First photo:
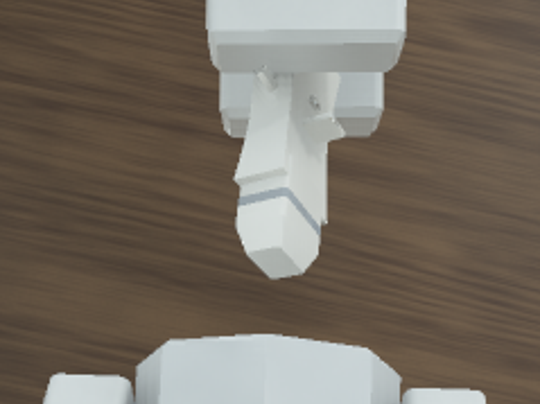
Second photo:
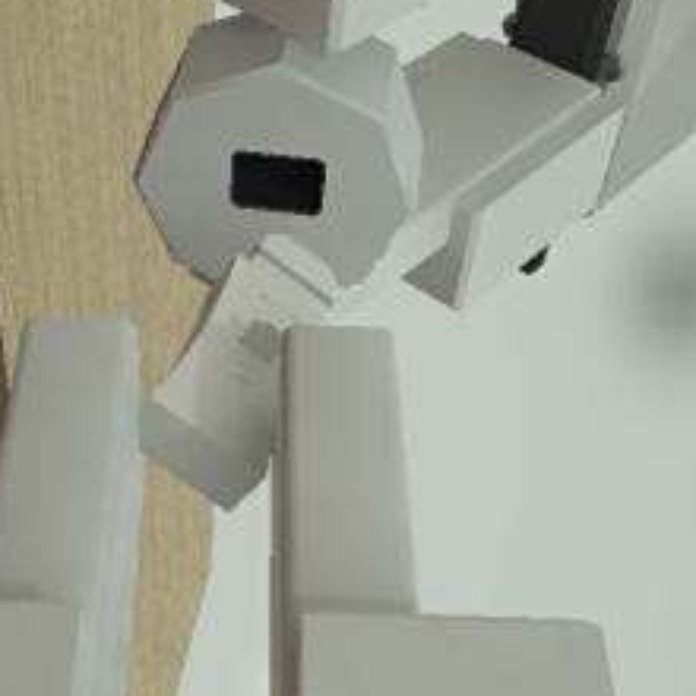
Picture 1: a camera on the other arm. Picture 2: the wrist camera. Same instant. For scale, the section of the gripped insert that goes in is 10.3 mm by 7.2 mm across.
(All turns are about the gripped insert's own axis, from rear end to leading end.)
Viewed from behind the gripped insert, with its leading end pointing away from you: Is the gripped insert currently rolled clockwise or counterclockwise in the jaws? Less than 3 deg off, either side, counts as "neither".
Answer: clockwise
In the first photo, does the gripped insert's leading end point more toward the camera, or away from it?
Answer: toward
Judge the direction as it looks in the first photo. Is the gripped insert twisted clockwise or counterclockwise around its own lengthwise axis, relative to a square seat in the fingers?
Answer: counterclockwise
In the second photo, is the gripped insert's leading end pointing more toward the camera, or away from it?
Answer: away
